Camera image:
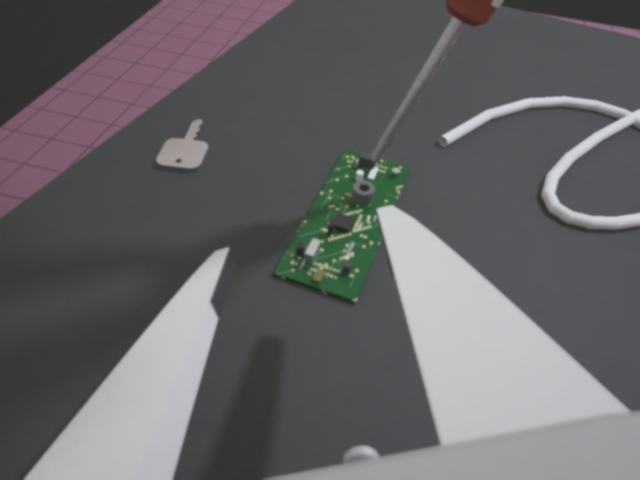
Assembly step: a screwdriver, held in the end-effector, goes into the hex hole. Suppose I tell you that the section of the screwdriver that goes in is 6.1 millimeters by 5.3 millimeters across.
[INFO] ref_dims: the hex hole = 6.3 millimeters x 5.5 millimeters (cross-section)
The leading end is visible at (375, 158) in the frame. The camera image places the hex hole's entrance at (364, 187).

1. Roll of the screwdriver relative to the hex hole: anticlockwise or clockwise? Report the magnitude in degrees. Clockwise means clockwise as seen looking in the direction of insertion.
Can't tell exactly from this view: probably between 29° clockwise and 3° anticlockwise. I'd look again from closer, or from another side.
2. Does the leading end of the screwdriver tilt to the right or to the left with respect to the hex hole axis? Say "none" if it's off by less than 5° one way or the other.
left
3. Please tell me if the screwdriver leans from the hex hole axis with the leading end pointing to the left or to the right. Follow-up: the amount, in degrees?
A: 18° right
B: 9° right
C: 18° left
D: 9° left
C
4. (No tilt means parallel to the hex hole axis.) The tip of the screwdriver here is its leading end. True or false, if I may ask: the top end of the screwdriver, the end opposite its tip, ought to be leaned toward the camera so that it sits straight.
True
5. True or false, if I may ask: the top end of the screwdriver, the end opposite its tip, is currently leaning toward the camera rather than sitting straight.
False
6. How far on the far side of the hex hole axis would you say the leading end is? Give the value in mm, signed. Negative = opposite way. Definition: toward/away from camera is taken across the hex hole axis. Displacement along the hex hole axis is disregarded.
1.4
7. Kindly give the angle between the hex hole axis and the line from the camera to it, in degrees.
49°
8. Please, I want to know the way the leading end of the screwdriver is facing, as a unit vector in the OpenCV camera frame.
[-0.38, 0.64, 0.67]
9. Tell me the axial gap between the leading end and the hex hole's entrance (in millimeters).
18.7 mm
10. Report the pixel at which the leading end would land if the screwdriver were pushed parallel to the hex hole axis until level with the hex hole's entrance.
(370, 186)
